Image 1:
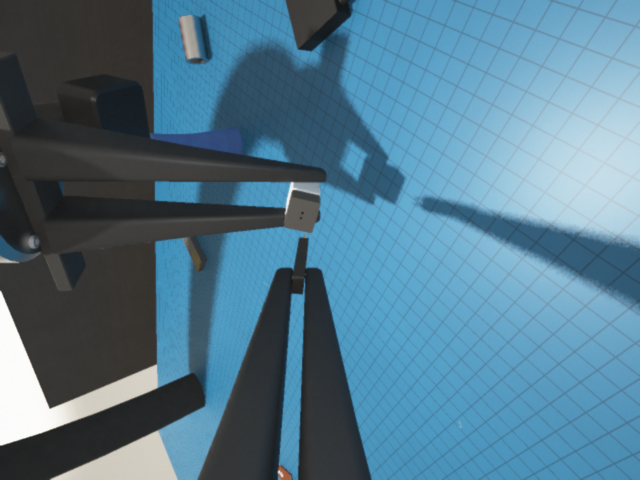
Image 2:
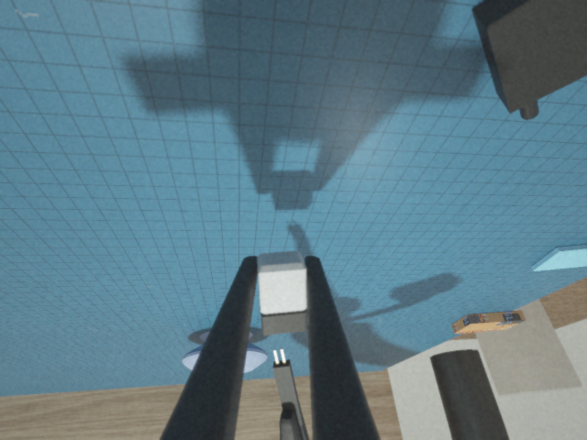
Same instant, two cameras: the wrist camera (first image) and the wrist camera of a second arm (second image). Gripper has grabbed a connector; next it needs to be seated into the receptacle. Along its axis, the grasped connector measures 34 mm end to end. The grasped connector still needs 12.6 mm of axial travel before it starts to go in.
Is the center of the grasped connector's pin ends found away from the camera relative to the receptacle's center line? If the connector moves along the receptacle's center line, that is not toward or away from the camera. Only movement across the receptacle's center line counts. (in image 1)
yes
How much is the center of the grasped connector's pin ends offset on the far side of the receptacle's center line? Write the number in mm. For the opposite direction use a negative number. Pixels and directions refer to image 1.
2
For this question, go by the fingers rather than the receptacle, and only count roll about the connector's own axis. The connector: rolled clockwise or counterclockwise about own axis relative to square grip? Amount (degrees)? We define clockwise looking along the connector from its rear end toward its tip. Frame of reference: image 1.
Can't tell exactly from this view: probably between 14° clockwise and 15° counterclockwise. A closer look or another angle would help.
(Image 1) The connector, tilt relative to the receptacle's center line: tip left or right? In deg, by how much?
3° right
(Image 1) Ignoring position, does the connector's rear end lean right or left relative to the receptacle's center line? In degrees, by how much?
3° left
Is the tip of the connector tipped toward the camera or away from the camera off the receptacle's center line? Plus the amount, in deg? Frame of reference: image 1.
9° away
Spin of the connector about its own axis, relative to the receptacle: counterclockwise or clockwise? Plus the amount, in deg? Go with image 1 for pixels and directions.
Unclear from this view: somewhere between 13° clockwise and 16° counterclockwise. A closer look or another angle would help.
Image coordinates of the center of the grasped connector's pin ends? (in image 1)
[304, 238]
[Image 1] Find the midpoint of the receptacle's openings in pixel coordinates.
[302, 215]
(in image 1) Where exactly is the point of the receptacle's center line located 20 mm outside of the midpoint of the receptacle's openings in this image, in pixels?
[300, 244]
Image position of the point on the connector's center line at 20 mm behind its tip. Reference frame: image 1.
[300, 263]
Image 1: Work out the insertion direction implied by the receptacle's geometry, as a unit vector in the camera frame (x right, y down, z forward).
[-0.02, -0.57, 0.82]
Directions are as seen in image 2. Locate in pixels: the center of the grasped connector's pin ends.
[278, 349]
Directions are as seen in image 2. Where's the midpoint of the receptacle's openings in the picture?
[282, 321]
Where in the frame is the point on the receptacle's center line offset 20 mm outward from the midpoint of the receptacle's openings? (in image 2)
[284, 368]
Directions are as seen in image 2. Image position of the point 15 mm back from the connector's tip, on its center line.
[285, 383]
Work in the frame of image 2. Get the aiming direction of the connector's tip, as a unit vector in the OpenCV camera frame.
[-0.18, -0.95, -0.27]
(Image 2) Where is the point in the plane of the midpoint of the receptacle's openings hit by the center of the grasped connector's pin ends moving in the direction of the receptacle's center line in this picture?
[276, 319]
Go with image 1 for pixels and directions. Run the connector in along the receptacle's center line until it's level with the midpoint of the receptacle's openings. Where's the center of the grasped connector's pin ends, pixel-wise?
[304, 220]
